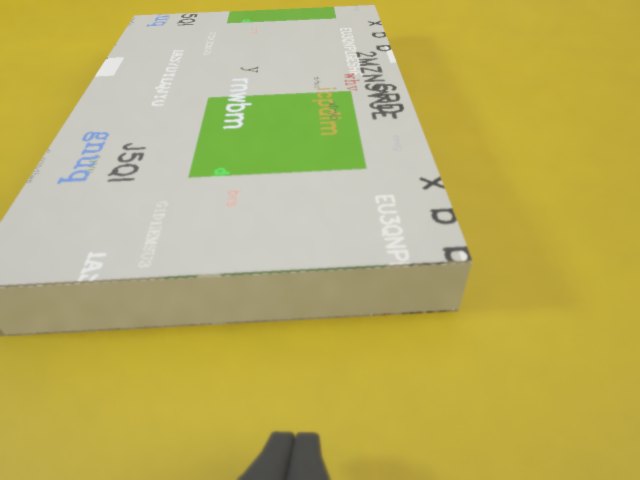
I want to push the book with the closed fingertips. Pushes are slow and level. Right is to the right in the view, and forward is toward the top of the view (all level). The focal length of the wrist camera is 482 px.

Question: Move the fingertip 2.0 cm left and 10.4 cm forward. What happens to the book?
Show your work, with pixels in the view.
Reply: The push goes from [295, 438] to [253, 167].
In the view, it goes mostly up.
The center of mass is at [246, 118].
The push's line passes through the center of mass.
Pushing up, through the center of mass, slides it with almost no turn.
Answer: It slides along with almost no turn.
